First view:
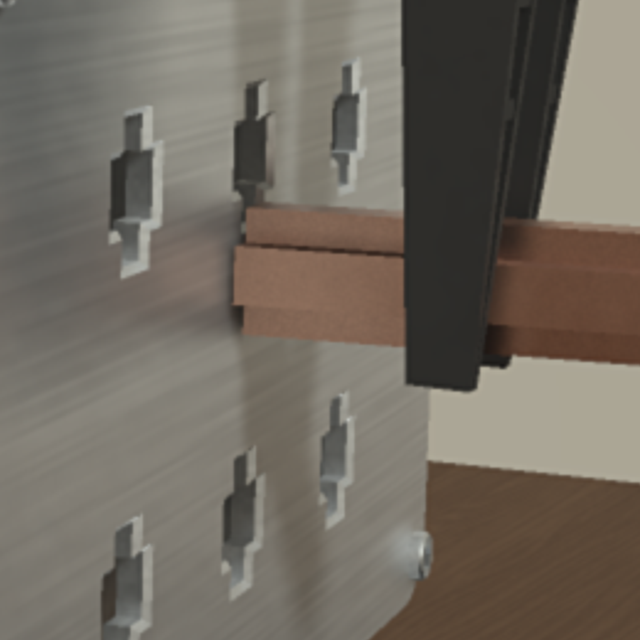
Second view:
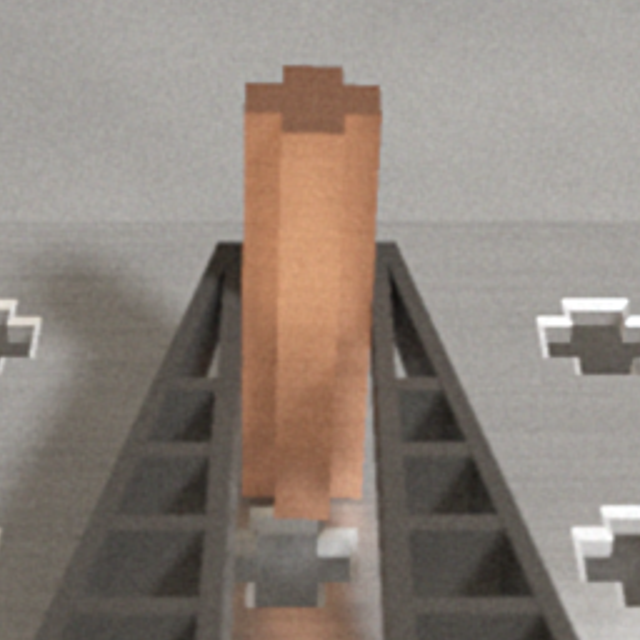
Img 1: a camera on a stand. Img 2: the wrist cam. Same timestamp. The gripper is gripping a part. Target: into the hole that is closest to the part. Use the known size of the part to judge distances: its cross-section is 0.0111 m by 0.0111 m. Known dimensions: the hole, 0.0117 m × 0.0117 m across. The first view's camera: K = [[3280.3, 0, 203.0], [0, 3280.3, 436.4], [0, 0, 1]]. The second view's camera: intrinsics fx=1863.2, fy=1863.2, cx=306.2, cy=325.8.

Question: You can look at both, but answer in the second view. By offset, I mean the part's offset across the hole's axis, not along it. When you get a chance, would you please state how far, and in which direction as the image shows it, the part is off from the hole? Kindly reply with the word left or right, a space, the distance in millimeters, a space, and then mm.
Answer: right 1 mm
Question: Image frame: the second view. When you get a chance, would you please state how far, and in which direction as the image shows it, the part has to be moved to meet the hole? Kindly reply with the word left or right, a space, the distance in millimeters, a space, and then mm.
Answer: left 1 mm
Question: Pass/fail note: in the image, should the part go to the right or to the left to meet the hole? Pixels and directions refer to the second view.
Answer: To the left
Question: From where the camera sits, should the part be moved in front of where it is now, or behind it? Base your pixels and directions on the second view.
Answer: in front
